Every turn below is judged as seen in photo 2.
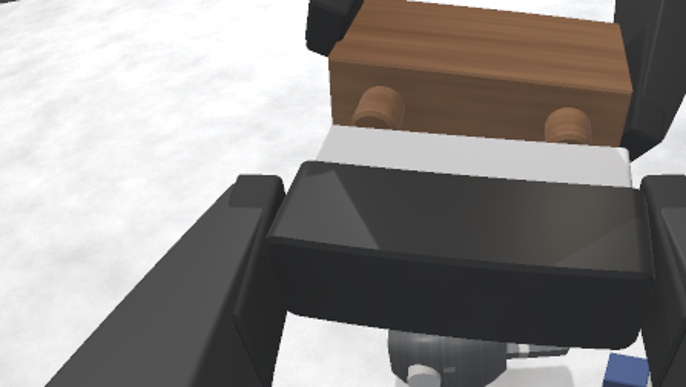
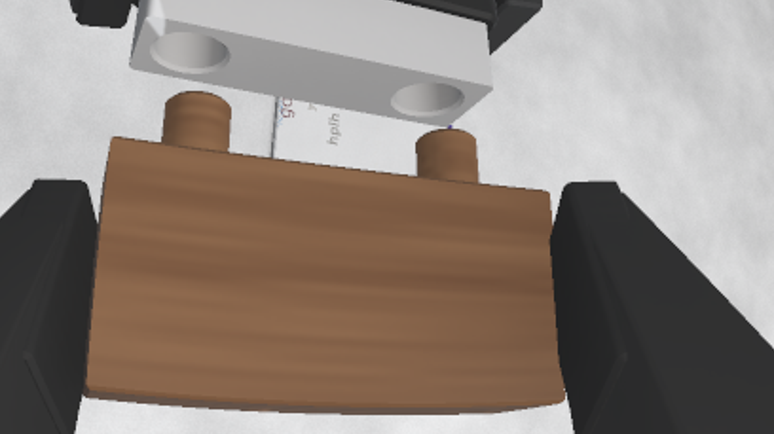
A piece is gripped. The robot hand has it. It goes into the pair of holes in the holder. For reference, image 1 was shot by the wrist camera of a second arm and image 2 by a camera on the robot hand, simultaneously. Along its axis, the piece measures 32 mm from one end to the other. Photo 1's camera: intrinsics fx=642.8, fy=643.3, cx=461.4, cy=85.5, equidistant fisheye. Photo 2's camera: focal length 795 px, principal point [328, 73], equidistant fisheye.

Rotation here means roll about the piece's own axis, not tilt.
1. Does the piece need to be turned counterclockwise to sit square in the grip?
yes
